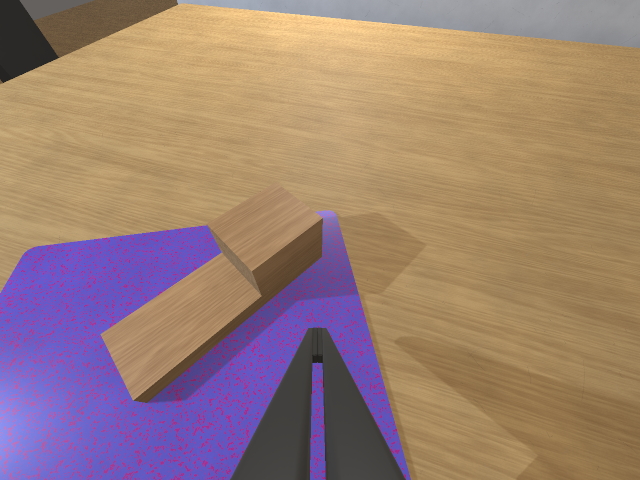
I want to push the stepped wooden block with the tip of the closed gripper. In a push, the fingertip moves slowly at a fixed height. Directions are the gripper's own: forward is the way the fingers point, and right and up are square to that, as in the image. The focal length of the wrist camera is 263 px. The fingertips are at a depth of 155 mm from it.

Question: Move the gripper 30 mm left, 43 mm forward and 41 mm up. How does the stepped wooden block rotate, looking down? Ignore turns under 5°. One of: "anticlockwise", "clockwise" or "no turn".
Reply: anticlockwise

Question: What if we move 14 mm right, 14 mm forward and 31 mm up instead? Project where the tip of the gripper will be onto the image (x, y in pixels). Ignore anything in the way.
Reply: (340, 272)

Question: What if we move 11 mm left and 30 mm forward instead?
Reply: (302, 308)

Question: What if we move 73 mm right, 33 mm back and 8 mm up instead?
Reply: (475, 350)
